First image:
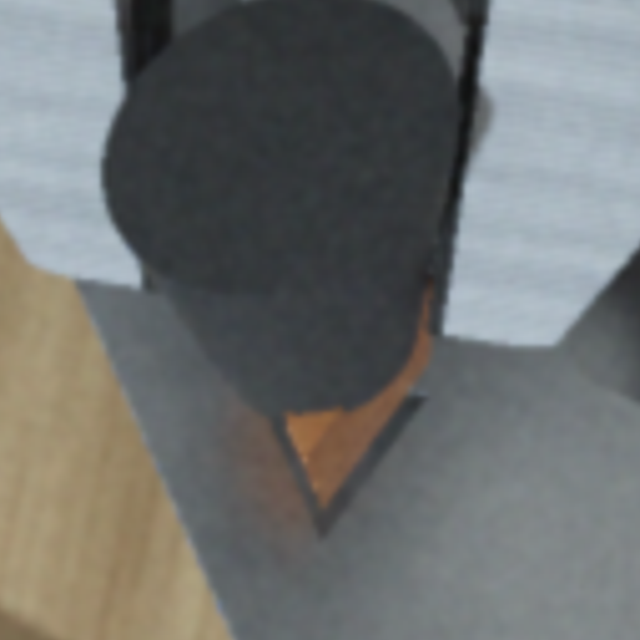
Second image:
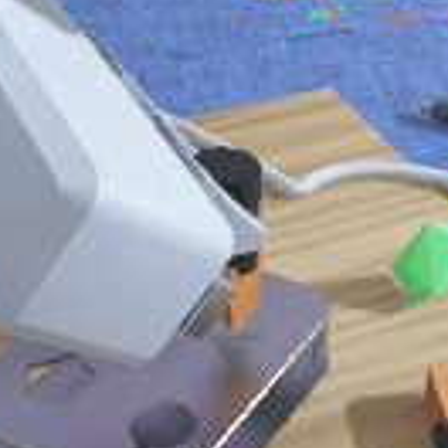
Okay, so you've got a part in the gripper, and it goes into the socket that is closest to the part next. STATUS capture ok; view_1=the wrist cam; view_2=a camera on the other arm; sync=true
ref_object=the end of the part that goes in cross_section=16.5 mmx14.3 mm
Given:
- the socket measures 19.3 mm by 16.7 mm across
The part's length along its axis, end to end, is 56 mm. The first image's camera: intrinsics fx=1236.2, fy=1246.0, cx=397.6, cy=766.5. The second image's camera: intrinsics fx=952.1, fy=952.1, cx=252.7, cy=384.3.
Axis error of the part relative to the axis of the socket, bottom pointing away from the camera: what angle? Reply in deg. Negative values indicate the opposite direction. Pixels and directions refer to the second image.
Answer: 6

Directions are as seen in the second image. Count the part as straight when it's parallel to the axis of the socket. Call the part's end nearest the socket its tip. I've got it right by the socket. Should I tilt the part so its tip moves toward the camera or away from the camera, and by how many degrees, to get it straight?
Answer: Tip toward the camera, 6°

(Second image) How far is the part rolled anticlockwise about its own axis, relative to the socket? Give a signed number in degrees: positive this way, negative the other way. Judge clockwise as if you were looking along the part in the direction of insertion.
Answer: 0

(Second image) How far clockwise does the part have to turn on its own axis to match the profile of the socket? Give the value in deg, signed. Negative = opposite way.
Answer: 0
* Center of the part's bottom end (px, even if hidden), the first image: [336, 414]
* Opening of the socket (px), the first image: [333, 434]
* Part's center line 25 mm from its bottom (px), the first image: [320, 334]
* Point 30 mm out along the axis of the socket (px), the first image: [348, 373]
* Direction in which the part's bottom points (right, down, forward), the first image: [0.00, -0.04, 1.00]
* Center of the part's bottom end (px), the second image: [233, 318]
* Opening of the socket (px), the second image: [235, 345]
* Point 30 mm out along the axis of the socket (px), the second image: [231, 267]
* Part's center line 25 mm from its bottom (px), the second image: [231, 256]
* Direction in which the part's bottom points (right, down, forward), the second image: [0.01, 0.65, 0.76]
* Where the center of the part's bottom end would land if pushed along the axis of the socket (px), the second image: [235, 346]
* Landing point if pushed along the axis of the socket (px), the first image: [331, 433]
